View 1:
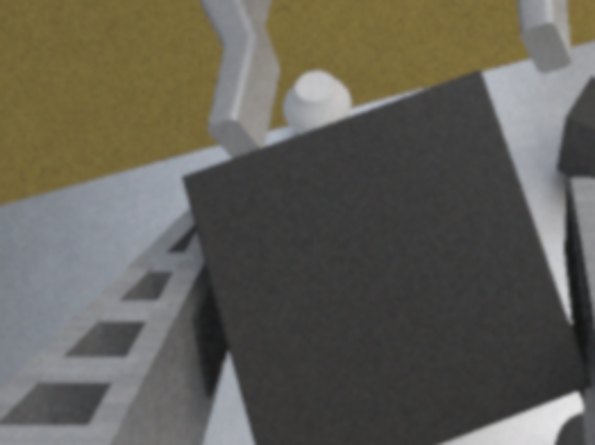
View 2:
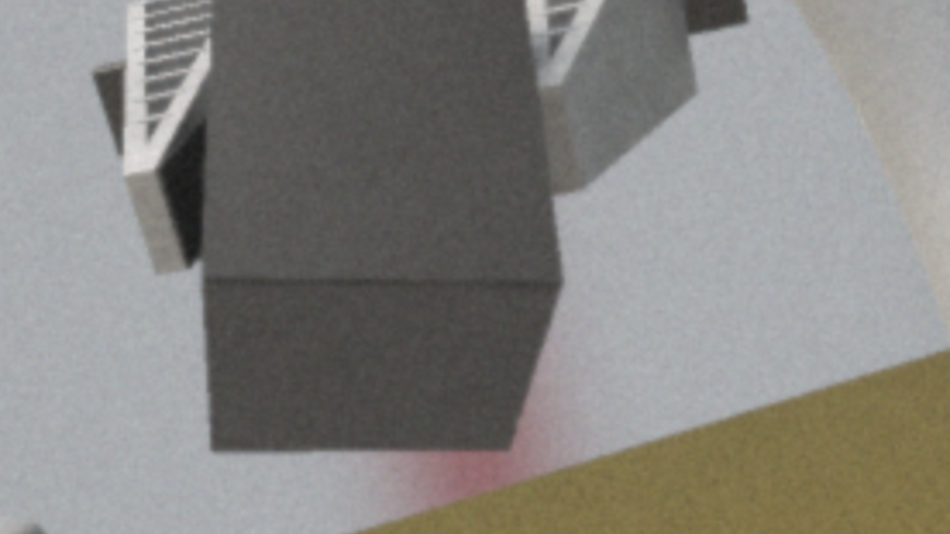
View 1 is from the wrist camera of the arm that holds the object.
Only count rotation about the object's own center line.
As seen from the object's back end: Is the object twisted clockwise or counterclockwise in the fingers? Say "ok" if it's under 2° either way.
Counterclockwise
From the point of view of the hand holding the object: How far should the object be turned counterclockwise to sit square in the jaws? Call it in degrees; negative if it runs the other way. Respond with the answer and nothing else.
-20
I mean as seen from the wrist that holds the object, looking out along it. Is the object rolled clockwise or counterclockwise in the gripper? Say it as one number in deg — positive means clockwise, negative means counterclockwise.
-20
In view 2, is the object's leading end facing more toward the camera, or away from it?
Toward
